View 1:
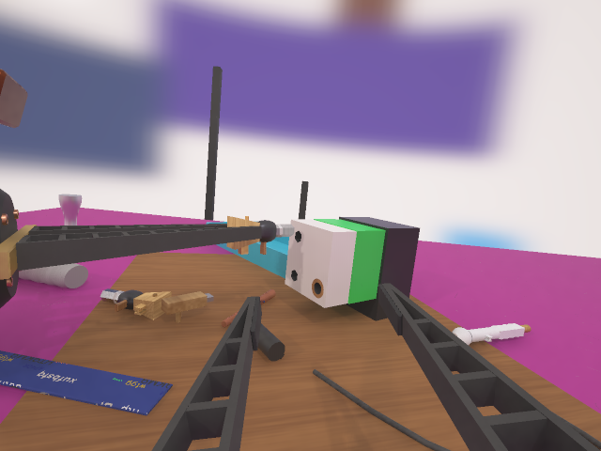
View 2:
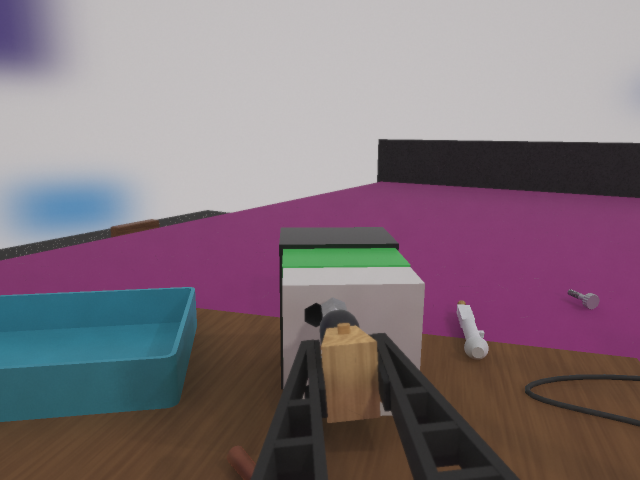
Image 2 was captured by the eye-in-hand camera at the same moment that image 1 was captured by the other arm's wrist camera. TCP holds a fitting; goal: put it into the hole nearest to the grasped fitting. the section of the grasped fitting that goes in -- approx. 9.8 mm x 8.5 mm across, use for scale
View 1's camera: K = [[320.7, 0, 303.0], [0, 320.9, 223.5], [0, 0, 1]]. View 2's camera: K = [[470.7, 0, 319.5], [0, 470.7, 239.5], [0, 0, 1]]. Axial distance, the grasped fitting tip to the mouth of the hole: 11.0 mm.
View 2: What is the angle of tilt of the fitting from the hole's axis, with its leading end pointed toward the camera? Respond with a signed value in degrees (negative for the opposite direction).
1
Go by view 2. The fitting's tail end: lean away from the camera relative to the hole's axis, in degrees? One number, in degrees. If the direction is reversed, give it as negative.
1
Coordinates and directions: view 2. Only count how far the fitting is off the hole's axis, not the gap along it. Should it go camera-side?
No.
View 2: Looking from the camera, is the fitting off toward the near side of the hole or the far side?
Near side
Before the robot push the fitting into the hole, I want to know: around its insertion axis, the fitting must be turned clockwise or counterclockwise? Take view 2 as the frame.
Clockwise
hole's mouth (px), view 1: (298, 236)
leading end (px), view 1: (291, 230)
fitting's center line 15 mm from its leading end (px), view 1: (274, 230)
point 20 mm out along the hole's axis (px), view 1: (277, 237)
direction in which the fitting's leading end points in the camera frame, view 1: [0.81, -0.02, 0.59]
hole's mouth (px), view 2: (316, 315)
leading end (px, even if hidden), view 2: (333, 309)
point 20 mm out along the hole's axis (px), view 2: (319, 337)
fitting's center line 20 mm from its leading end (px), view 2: (339, 333)
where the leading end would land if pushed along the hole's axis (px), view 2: (330, 298)
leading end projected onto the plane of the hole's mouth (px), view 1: (302, 230)
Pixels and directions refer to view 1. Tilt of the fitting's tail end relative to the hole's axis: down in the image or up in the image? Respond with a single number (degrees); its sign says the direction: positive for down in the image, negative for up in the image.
1
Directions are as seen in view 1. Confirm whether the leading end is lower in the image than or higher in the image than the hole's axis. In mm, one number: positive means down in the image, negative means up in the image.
-5.2
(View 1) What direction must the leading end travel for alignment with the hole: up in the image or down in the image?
down
